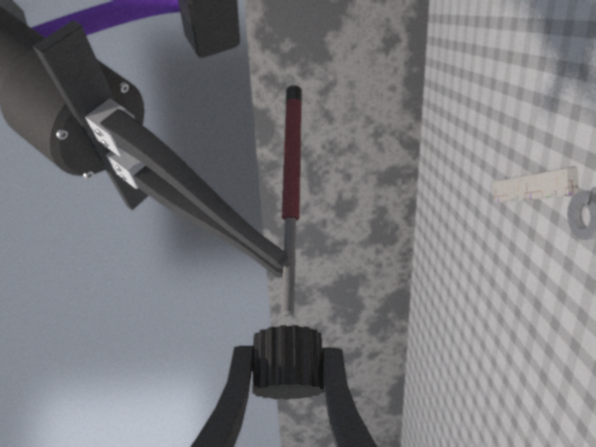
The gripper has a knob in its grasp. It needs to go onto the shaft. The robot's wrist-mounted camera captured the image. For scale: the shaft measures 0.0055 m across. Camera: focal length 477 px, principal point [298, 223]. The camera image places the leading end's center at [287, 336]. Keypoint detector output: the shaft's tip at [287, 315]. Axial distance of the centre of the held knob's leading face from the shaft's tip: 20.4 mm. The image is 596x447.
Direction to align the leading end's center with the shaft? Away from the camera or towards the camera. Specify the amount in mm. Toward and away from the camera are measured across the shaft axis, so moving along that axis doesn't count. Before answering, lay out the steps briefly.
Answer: Leading end at [287, 336], shaft at [287, 315]
Gap along the axis ≈ 20.4 mm
Pushed straight on, it lands at [289, 277]
Its miss has a component of 37.7 px towards the camera
Scale that way ≈ 0.86 px/mm
Offset = 37.7 / 0.86 = 43.8 mm
Answer: away, 43.8 mm
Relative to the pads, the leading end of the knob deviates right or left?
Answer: left
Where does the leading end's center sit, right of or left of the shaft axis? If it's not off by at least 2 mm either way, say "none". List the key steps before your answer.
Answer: Leading end at [287, 336], shaft at [287, 315]
Gap along the axis ≈ 20.4 mm
Pushed straight on, it lands at [289, 277]
Its miss has a component of 0.3 px right
Scale that way ≈ 2.6 px/mm
Offset = 0.3 / 2.6 = 0.1 mm
Answer: none
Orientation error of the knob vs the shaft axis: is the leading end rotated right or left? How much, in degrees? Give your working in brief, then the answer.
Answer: Leading end at [287, 336]
10 mm back along its center line: [288, 367]
If it were straight, that would be at [286, 367]
The difference has a component of 1.3 px right
At about 3.19 px/mm, that's 1.3 / 3.19 = 0.4 mm
Its rear end leans asin(0.4 / 10) = 2° that way, so its leading end points left
Answer: left, 2°
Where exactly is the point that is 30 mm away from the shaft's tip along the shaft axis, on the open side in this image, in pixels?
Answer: [285, 389]
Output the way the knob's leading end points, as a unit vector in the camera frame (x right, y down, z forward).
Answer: [-0.03, -0.86, 0.51]
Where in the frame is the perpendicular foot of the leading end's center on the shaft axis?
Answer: [286, 364]
